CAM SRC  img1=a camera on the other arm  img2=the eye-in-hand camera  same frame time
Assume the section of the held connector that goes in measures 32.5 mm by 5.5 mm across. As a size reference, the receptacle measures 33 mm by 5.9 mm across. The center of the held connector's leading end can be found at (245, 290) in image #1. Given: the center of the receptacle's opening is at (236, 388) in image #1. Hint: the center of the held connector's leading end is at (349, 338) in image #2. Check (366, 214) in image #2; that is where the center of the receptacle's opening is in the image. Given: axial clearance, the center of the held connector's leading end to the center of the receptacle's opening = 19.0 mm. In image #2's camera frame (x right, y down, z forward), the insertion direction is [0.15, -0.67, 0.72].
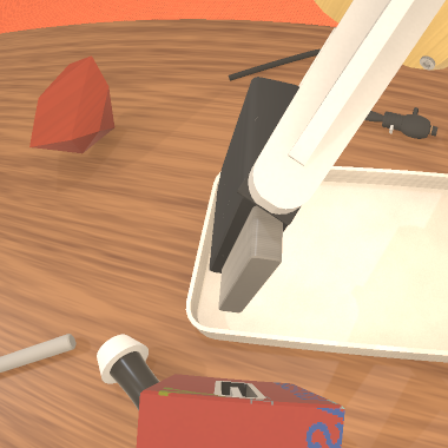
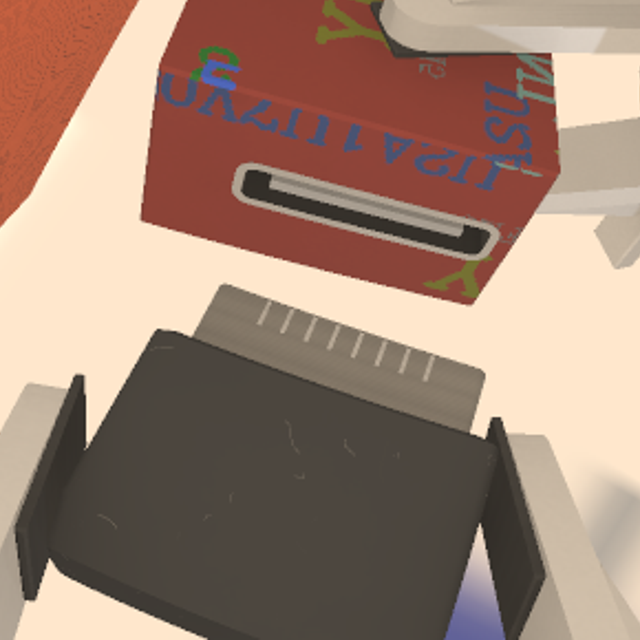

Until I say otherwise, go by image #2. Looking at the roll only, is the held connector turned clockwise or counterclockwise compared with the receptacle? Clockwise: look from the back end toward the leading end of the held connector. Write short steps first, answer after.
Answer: Across its leading end, its midline runs from (220, 293) to (483, 381)
Matched to the receptacle, that would run from (221, 281) to (476, 391)
So it's rolled about 9° counterclockwise
Answer: counterclockwise
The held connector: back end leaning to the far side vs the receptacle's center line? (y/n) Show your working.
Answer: If it were straight, the held connector would be seen about 59° from end-on
It's seen about 58° from end-on
Its back end leans 59 - 58 = 1° to the near side, so its leading end points to the far side
Answer: no
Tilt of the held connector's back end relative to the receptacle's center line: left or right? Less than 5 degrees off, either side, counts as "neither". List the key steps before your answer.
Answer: Leading end at (349, 338)
30 mm back along its center line: (251, 569)
If it were straight, that would be at (309, 587)
The difference has a component of 60.2 px left
At about 10.19 px/mm, that's 60.2 / 10.19 = 5.9 mm
Its back end leans asin(5.9 / 30) = 11° that way, so its leading end points right
Answer: left
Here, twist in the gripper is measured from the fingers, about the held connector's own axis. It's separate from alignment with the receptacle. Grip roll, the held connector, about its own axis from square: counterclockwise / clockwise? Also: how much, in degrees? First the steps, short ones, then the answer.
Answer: Across its leading end, its midline runs from (220, 293) to (483, 381)
Square in the fingers, that would run from (220, 290) to (482, 384)
So it's rolled about 2° counterclockwise
Answer: counterclockwise, 2 degrees
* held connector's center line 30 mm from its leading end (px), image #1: (254, 161)
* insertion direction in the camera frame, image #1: [-0.08, 0.98, -0.15]
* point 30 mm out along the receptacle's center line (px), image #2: (334, 422)
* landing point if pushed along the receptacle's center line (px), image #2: (367, 214)
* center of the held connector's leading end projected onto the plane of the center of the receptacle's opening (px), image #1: (236, 388)
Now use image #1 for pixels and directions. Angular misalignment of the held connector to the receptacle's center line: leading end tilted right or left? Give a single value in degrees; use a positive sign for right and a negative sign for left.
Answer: 1
